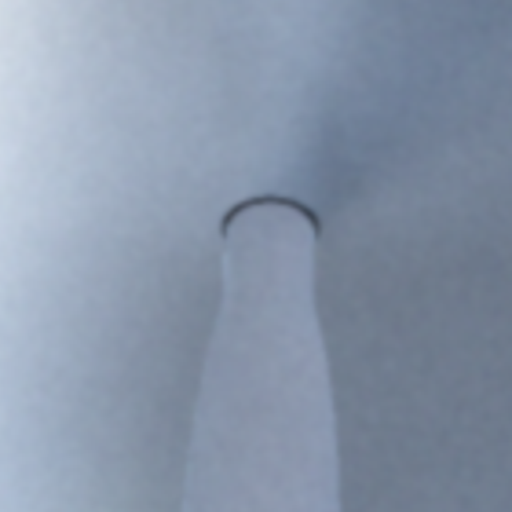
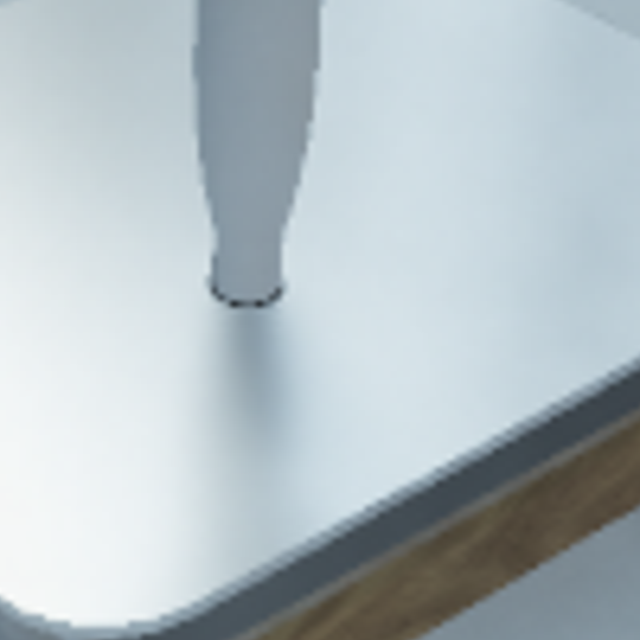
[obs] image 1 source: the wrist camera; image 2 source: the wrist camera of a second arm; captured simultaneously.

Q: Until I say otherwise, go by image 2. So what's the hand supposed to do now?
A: It's lined up and straight, so slide it straight in.
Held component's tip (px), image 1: (270, 230)
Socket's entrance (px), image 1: (270, 228)
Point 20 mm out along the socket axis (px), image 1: (263, 447)
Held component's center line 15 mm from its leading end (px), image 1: (265, 392)
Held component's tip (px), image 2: (246, 284)
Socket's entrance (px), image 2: (246, 285)
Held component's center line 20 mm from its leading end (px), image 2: (253, 118)
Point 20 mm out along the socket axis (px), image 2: (253, 120)
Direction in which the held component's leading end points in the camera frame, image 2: [0.01, 0.78, 0.63]
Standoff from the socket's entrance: 0.0001 m
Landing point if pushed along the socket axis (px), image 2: (246, 285)
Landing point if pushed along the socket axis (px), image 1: (270, 228)
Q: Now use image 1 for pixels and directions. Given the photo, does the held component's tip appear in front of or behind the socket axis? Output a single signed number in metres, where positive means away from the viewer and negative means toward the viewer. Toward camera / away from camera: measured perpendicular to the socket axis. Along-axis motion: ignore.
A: 0.0000
